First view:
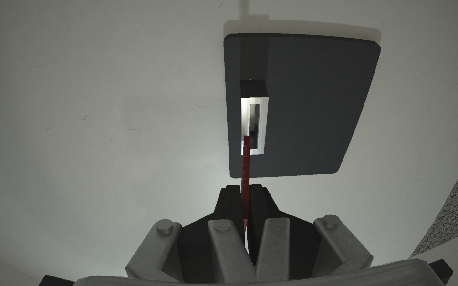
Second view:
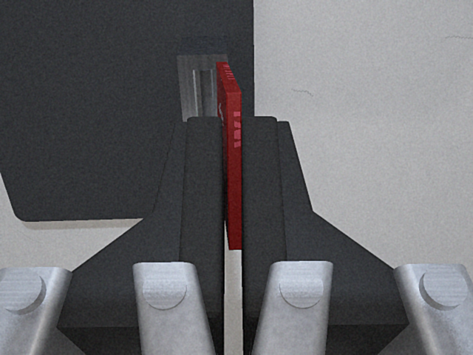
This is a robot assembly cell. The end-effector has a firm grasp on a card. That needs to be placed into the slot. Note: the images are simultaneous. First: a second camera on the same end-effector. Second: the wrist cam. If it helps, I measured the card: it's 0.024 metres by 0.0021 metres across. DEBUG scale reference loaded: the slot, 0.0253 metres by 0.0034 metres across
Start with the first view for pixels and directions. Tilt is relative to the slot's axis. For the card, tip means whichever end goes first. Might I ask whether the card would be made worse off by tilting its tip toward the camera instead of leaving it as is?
Yes
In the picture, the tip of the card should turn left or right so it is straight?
left
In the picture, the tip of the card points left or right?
right
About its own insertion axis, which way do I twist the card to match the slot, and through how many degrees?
Counterclockwise, through 1.6 degrees.
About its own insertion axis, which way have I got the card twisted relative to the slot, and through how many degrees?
Clockwise, through 1.6 degrees.
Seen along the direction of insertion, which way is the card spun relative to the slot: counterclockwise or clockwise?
It's spun clockwise.
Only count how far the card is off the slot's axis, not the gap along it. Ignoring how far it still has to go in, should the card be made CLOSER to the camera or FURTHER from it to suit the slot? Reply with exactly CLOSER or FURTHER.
CLOSER
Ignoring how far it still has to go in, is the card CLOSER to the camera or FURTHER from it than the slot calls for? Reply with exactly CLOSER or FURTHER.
FURTHER
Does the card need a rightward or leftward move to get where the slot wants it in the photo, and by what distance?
Rightward, 4.5 mm
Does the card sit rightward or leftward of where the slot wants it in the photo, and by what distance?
Leftward, 4.5 mm
